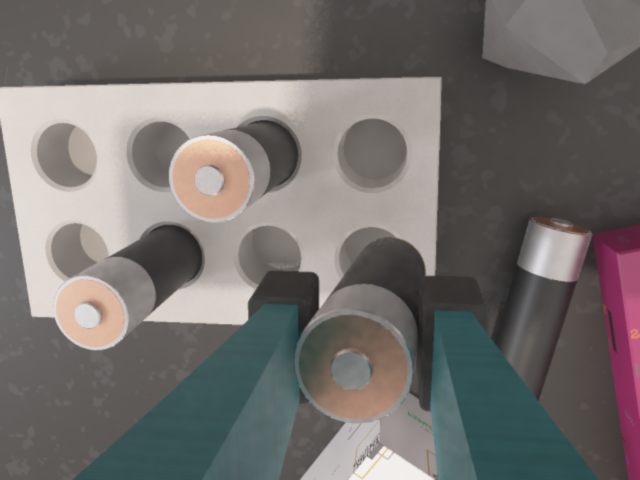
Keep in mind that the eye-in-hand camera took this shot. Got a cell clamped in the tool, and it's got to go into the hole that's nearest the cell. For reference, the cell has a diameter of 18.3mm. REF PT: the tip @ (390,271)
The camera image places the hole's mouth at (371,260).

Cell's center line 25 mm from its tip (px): (380,296)
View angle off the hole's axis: 17°
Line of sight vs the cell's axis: 14°
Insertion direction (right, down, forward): [0.14, -0.25, 0.96]
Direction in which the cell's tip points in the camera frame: [0.21, -0.17, 0.96]

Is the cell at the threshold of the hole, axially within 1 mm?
No
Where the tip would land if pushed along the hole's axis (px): (391,253)

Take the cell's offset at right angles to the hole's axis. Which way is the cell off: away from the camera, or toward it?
toward

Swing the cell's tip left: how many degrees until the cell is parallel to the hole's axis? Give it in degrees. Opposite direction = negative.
4

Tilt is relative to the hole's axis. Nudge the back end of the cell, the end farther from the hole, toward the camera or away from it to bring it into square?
Away from it
